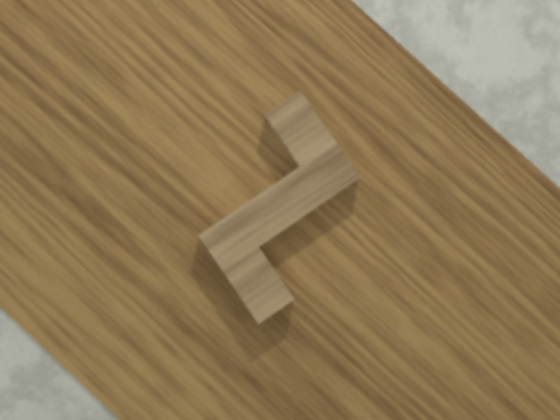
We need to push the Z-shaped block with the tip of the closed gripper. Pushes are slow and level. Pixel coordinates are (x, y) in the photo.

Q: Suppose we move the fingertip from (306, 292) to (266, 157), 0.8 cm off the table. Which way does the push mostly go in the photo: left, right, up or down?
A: up

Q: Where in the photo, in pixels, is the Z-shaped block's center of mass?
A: (279, 206)

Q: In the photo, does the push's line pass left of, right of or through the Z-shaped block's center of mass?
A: Through it

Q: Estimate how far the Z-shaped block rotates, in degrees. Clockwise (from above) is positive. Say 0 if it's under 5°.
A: 0
